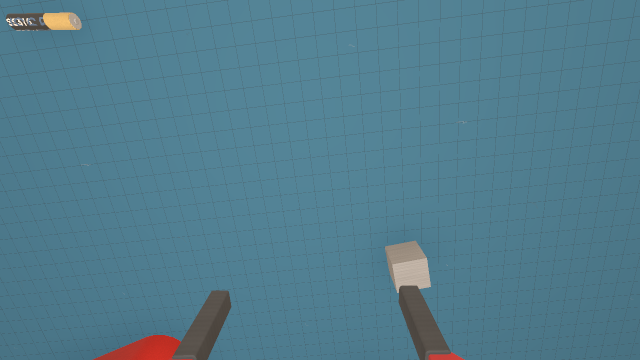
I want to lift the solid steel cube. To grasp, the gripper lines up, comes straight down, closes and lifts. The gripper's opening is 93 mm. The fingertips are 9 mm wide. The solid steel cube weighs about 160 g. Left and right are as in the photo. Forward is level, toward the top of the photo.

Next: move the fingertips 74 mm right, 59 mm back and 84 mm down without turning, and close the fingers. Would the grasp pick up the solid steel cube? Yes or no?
No

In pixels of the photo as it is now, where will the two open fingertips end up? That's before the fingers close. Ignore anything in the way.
(348, 288) and (451, 286)

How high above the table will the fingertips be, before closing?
7 mm
